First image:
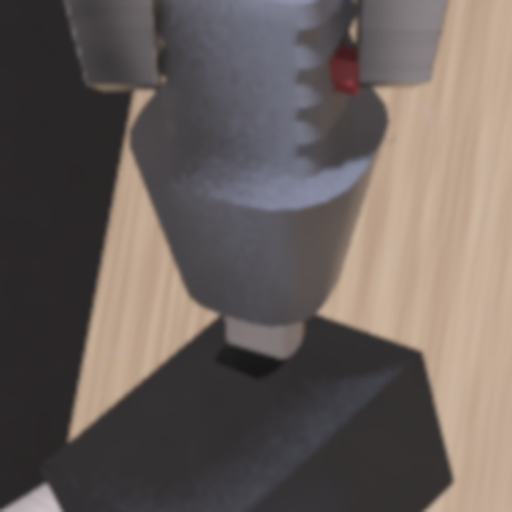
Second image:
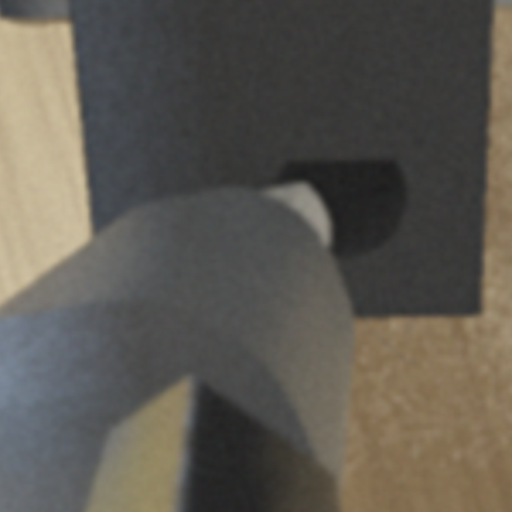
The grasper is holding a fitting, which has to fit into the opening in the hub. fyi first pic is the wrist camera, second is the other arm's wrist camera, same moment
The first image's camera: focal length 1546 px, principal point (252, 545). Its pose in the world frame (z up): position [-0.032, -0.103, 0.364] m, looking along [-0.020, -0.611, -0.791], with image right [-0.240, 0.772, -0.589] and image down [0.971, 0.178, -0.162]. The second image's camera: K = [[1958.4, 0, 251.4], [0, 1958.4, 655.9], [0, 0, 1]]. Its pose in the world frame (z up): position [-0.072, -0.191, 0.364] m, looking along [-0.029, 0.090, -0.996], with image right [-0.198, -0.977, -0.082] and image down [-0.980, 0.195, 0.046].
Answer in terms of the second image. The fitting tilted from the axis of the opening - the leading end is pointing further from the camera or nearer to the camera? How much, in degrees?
nearer, 4°
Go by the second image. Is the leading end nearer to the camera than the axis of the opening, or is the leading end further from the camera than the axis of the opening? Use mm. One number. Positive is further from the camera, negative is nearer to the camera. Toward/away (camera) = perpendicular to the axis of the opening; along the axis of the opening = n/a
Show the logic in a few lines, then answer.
The second image: leading end at (271, 222), opening at (341, 198)
The first image: leading end at (264, 337), opening at (252, 356)
Let g be the gap along the axis, d the offset away from the second image's camera, and s the offset to the right in the second image
s ≈ -3.7 mm
In the second image it looks 1.1 mm out along the axis: 0.44 g + 0.9 d + 0.03 s = 1.1
In the first image it looks 1.2 mm out along the axis: 0.81 g + 0.31 d + 0.49 s = 1.2
Solving: g = 3.9 mm, d = -0.6 mm
So: -0.6
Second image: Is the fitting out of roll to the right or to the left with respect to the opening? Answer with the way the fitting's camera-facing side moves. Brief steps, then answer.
Across its leading end, its midline runs from (253, 178) to (288, 264)
Matched to the opening, that would run from (268, 178) to (273, 265)
So it's rolled about 19° to the left
So: left
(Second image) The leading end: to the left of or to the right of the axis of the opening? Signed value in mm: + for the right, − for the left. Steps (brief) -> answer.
Leading end at (271, 222), opening at (341, 198)
Gap along the axis ≈ 3.9 mm
Pushed straight in, it lands at (272, 188)
Its miss has a component of 68.8 px to the left
Scale that way ≈ 18.64 px/mm
Offset = 68.8 / 18.64 = 3.7 mm
So: -3.7
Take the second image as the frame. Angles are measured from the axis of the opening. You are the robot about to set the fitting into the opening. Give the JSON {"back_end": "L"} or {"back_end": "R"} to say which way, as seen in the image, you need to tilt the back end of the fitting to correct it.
{"back_end": "R"}
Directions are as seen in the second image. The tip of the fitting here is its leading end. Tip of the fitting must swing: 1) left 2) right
1
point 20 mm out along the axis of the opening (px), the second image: (344, 396)
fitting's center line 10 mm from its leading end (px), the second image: (211, 327)
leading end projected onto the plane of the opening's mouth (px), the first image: (276, 372)
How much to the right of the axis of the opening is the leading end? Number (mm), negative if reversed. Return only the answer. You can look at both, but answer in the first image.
1.6
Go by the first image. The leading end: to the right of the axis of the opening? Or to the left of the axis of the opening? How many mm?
right, 1.6 mm
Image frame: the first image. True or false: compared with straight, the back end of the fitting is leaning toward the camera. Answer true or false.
true
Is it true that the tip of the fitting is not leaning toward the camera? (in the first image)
Yes
